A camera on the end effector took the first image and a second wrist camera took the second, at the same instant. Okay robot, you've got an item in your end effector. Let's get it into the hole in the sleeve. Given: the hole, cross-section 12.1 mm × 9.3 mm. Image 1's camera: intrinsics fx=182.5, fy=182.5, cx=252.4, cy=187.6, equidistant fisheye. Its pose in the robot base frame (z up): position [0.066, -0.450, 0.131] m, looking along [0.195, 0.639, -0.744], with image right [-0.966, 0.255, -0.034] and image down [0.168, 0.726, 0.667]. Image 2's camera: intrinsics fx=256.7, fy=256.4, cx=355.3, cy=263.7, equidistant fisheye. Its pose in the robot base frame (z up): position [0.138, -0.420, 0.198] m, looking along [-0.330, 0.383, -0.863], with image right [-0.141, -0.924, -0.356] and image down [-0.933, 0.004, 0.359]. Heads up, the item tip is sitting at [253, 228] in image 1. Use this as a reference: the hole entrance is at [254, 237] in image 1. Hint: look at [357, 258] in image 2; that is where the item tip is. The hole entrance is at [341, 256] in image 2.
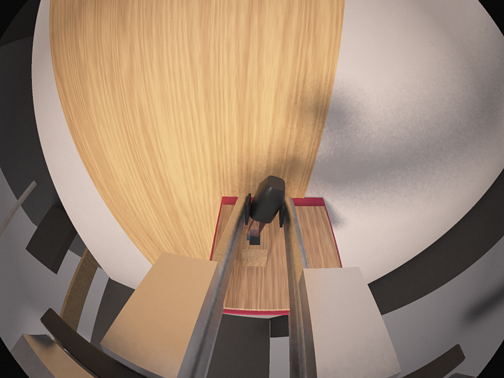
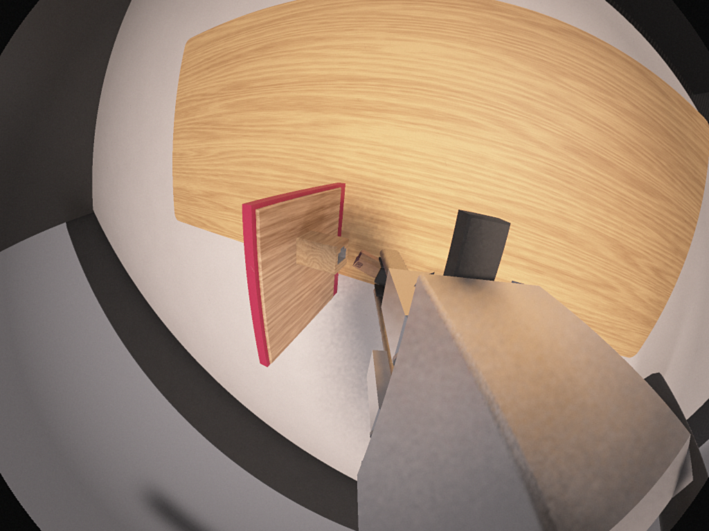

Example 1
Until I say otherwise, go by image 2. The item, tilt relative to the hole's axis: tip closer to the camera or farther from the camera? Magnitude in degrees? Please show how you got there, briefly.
If it were straight, the item would be seen about 73° from end-on
It's seen about 81° from end-on
Its tail end leans 81 - 73 = 8° farther from the camera, so its tip points closer to the camera
So: 8° closer
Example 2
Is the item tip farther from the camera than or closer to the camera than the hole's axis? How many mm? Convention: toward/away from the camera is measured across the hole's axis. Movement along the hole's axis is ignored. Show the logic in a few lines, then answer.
Image 2: tip at [357, 258], hole at [341, 256]
Image 1: tip at [253, 228], hole at [254, 237]
Let g be the gap along the axis, d the offset away from image 2's camera, and s the offset downward in image 2
s ≈ -0.9 mm
In image 2 it looks 9.3 mm out along the axis: 0.94 g + 0.34 d = 9.3
In image 1 it looks 5.5 mm out along the axis: 0.54 g + 0.76 d - 0.36 s = 5.5
Solving: g = 10.0 mm, d = -0.3 mm
So: 0.3 mm closer
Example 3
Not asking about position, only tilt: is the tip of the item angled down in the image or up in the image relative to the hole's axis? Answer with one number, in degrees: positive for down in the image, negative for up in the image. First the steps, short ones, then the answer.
Tip at [357, 258]
10 mm back along its center line: [372, 266]
If it were straight, that would be at [373, 262]
The difference has a component of 4.5 px down in the image
At about 1.72 px/mm, that's 4.5 / 1.72 = 2.6 mm
Its tail end leans asin(2.6 / 10) = 15° that way, so its tip points up in the image
So: -15
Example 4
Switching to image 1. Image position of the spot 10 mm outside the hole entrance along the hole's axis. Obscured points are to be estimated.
[255, 228]
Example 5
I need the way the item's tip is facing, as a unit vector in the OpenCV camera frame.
[-0.28, 0.71, 0.65]
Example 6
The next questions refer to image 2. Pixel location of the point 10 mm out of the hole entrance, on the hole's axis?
[357, 259]
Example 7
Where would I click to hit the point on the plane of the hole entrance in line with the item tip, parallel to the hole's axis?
[342, 254]
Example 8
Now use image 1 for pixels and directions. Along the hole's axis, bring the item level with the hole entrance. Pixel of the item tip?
[253, 237]
